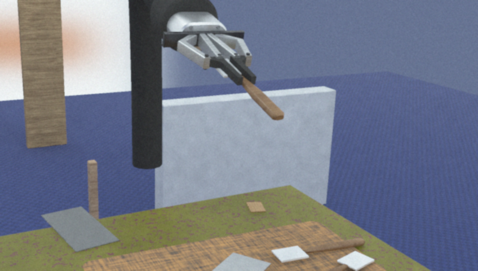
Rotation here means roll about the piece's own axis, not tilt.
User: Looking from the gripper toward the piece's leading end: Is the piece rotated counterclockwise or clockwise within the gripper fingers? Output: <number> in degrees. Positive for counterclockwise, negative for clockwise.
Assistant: -5
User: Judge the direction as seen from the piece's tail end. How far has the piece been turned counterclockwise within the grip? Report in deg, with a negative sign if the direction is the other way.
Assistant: -5
